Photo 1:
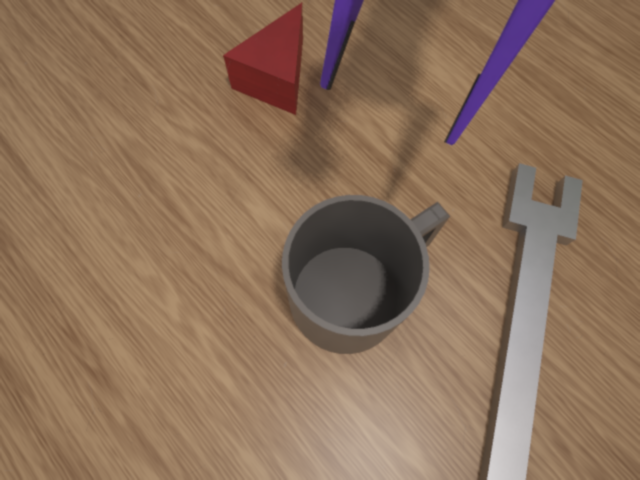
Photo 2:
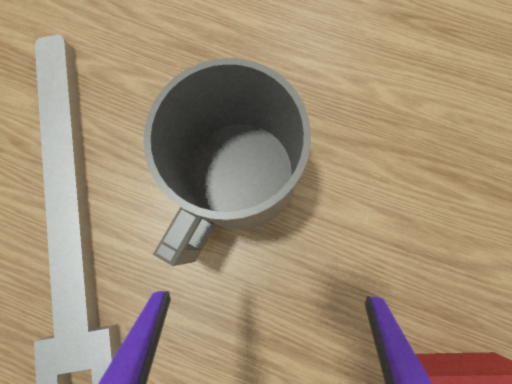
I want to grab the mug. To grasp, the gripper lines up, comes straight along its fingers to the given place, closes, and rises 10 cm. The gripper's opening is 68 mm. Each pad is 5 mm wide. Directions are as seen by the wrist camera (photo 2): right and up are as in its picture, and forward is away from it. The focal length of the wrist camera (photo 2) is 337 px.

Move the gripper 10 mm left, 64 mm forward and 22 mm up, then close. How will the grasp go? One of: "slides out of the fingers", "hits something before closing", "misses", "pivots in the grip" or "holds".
hits something before closing

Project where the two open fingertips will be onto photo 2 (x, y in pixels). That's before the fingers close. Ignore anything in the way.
(181, 217) and (307, 219)

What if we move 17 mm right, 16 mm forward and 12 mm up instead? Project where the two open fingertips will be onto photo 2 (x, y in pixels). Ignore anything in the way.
(223, 253) and (395, 257)
